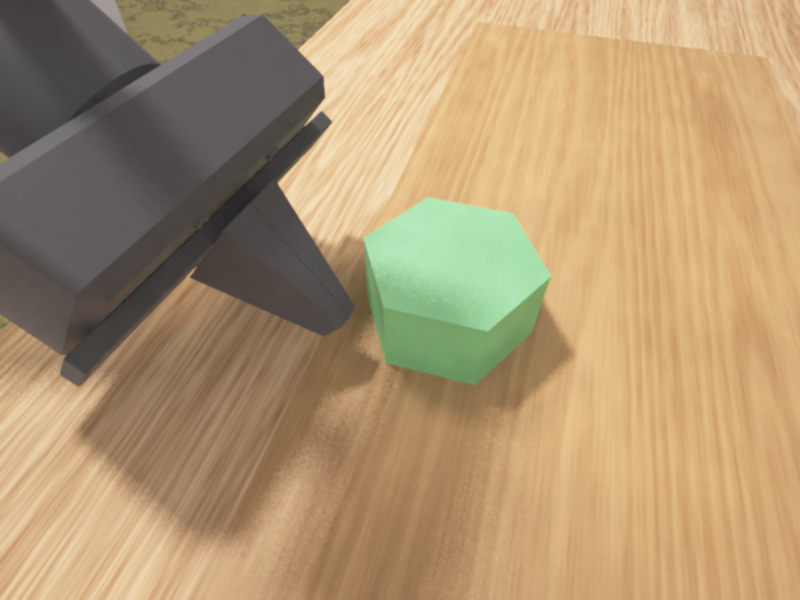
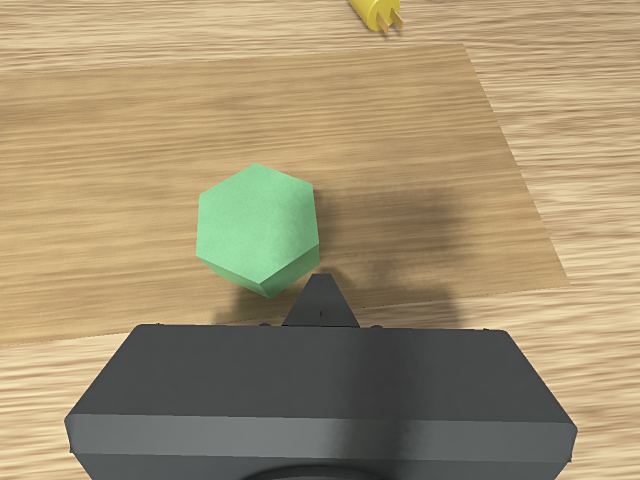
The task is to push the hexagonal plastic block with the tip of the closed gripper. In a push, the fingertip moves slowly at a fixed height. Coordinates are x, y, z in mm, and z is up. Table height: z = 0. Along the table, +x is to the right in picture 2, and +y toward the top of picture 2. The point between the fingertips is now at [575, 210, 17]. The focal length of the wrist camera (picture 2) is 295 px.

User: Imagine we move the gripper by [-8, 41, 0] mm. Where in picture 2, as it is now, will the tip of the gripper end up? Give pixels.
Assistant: [306, 212]

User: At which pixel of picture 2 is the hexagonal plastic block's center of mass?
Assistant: [262, 231]

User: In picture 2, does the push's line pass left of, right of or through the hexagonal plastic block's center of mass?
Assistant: Right of it

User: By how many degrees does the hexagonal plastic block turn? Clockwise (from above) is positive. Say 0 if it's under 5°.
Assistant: -38

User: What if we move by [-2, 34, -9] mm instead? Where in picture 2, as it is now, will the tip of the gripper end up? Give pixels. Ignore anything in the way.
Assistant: [317, 230]

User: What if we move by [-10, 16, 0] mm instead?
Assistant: [301, 255]
